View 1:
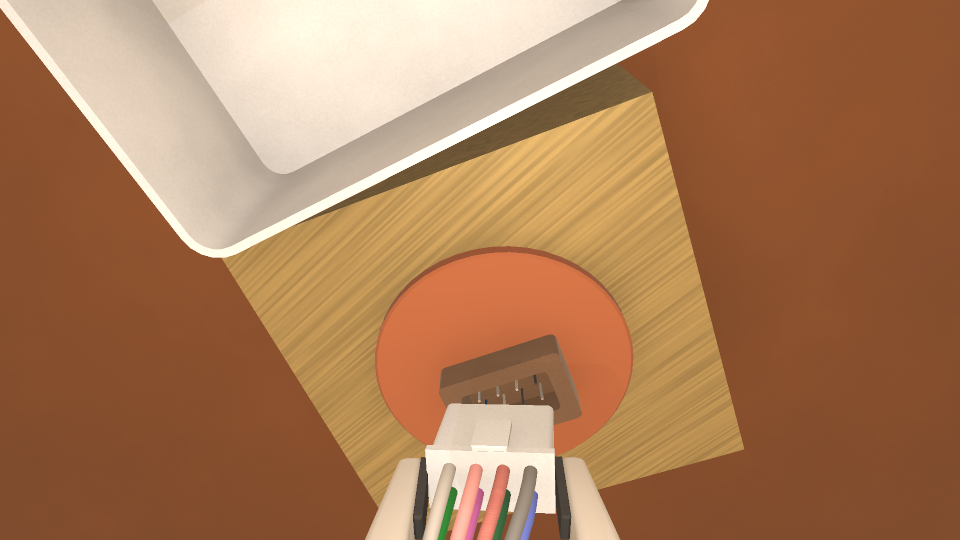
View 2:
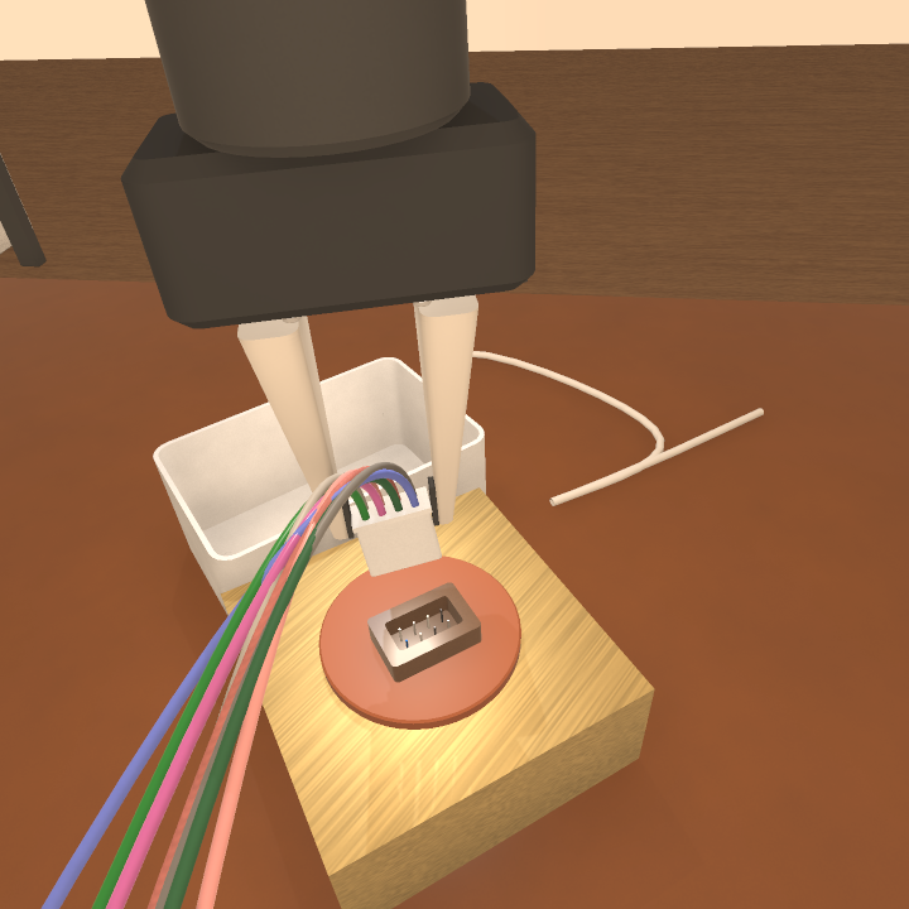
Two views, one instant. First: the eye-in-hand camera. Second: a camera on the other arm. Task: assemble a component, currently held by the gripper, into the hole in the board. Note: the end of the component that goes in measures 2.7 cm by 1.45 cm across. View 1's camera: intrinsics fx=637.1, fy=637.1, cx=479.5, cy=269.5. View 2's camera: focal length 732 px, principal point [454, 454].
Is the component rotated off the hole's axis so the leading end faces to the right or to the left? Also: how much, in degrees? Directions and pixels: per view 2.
Right, 7°
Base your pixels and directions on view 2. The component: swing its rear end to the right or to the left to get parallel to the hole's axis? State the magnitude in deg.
Right, 7°
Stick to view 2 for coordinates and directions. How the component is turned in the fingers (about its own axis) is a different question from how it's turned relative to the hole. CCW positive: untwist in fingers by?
-2°
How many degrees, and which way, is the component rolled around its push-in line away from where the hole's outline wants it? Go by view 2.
18° clockwise.
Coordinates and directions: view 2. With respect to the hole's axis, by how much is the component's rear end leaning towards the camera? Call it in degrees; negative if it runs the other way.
-11
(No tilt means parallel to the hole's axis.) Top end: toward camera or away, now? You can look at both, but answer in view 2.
away
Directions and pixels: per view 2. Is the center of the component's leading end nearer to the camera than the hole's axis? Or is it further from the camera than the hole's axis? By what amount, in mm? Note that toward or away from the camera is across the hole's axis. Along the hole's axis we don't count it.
Further, 11.7 mm
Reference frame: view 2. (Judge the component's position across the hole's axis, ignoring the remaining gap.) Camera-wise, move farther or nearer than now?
Nearer
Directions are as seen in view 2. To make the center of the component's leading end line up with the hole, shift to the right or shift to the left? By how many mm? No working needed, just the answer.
Right, 3.9 mm
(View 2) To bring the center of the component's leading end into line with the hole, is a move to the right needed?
Yes
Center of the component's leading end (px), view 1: [500, 429]
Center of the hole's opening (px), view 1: [511, 403]
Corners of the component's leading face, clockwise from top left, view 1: [447, 402], [553, 405], [554, 456], [450, 453]
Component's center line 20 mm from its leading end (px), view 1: [491, 474]
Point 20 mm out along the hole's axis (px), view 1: [514, 450]
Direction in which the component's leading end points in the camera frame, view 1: [0.13, -0.27, 0.95]
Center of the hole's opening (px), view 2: [423, 622]
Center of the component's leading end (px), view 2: [404, 556]
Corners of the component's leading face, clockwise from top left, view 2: [368, 554], [437, 536], [442, 558], [371, 578]
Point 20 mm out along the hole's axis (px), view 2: [419, 588]
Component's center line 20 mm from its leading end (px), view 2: [391, 513]
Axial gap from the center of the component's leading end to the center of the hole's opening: 25.3 mm
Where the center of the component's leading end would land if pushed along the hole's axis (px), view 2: [410, 599]
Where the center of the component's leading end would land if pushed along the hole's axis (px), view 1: [498, 371]
